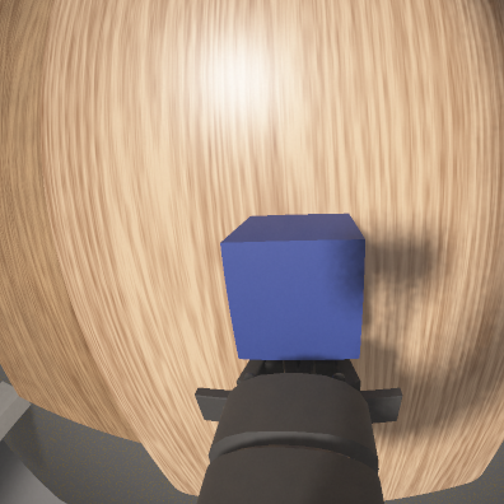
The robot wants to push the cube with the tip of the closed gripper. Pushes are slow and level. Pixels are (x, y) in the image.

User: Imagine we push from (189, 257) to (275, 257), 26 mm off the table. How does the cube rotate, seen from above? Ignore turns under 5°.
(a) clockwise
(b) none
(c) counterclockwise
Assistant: a
